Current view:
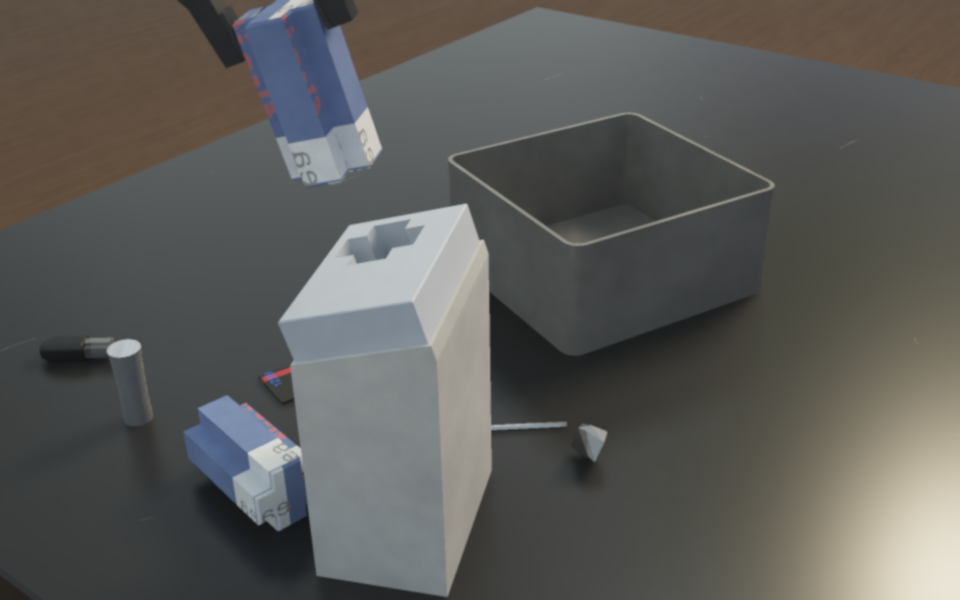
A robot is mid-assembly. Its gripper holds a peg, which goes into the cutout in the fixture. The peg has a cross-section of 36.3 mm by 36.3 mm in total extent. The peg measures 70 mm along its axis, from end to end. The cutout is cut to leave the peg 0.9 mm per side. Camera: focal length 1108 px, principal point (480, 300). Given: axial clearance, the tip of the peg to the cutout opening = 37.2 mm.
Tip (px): (338, 167)
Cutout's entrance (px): (379, 241)
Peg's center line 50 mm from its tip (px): (297, 55)
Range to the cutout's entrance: 48.7 cm
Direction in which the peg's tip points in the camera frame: [0.27, 0.84, 0.47]
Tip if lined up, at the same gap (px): (350, 164)
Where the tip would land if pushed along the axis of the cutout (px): (367, 244)
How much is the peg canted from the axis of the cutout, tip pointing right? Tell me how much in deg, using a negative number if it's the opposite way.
-0.7
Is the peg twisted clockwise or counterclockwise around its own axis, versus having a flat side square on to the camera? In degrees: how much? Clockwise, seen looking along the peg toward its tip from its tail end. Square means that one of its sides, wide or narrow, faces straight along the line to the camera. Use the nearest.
Clockwise, 26.7°
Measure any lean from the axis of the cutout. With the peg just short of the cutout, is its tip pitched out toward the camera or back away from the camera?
Back away from the camera
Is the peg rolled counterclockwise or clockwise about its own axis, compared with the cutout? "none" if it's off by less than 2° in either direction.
none
